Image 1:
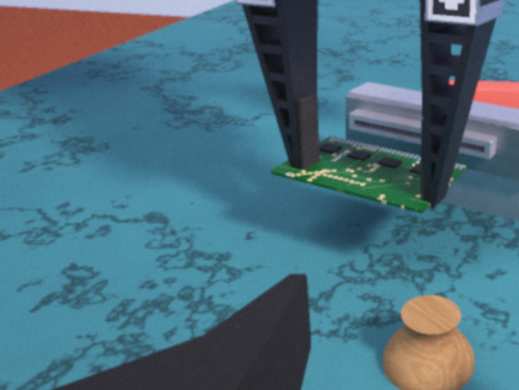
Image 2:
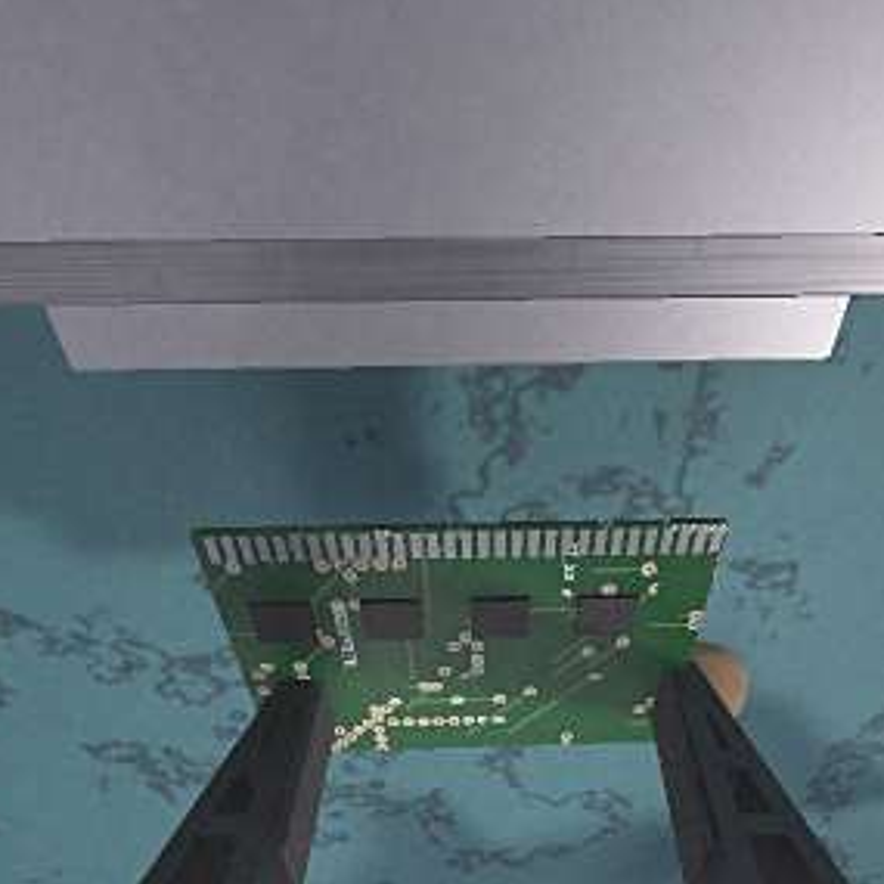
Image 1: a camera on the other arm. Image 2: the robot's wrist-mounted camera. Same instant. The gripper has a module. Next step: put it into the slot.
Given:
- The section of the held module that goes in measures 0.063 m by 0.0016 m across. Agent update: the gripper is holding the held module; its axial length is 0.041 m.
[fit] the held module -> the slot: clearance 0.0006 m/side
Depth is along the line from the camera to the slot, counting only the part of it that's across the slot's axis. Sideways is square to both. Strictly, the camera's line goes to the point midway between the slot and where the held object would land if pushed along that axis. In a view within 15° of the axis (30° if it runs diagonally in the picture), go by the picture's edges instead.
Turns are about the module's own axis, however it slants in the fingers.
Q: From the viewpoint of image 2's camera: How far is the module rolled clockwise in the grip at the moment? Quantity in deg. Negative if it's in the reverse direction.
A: -2
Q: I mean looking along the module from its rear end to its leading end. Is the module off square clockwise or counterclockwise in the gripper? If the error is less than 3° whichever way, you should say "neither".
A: neither
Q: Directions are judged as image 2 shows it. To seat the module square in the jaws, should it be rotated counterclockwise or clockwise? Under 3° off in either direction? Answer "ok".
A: ok
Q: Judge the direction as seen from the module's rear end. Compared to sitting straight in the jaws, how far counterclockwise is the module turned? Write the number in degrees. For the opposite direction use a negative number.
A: -2
